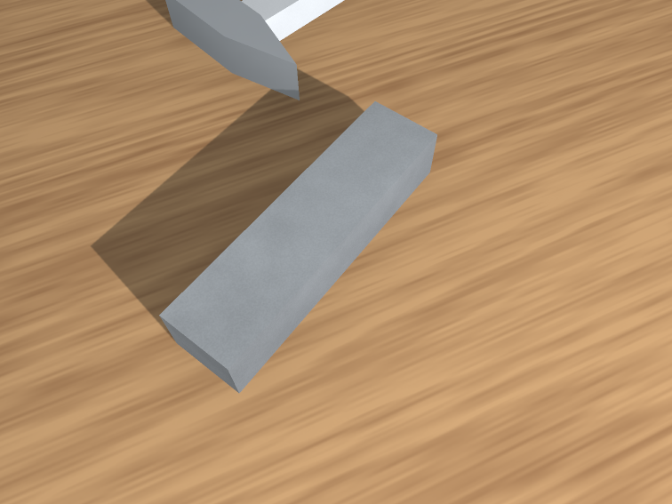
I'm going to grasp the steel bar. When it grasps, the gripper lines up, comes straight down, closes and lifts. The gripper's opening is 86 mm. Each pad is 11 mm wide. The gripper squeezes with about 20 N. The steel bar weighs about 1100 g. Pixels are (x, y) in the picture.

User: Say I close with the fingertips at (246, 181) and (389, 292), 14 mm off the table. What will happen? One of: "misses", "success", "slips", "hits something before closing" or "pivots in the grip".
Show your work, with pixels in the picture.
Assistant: Way in: clear.
The fingers overlap it by 14 mm from their tips.
Width at the pads: 35 mm
Once gripped, the pads press on it about 5° from head-on.
Weight: about 1100 g
Center of mass: (313, 234), 1 mm horizontally from the middle of where it's gripped
The pads can hold that.
Answer: success
